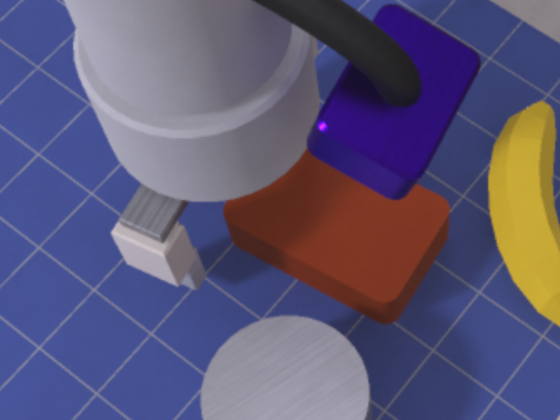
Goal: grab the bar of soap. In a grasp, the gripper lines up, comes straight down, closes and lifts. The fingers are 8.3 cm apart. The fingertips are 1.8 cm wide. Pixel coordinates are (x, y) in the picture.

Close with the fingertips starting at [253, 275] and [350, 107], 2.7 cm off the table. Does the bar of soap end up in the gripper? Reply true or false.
false
